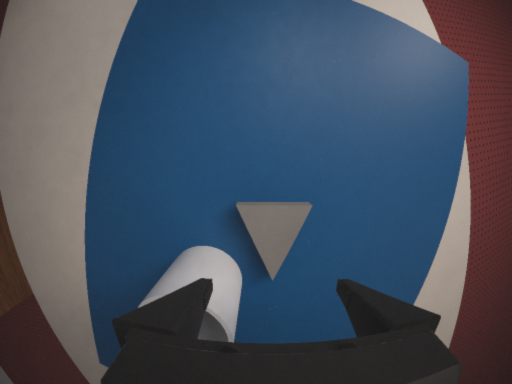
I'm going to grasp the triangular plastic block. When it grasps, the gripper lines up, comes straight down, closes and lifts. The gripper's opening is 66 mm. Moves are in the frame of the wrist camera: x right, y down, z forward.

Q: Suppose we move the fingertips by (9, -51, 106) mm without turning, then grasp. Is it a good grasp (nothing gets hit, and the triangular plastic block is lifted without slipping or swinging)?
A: No

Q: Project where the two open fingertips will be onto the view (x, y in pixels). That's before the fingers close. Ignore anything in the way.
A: (241, 189) and (311, 190)

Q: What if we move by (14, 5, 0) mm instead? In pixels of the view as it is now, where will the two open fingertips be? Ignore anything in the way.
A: (239, 294) and (358, 291)

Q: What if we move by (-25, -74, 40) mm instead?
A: (185, 154) and (283, 155)

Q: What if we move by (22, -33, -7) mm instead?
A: (255, 223) and (383, 223)

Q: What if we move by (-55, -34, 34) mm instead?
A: (142, 213) and (237, 217)

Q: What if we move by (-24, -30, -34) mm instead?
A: (134, 240) and (308, 248)

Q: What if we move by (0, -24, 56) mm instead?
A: (225, 224) and (314, 226)

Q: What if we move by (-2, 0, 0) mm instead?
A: (209, 284) and (333, 285)

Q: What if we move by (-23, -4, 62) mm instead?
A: (198, 248) and (282, 251)
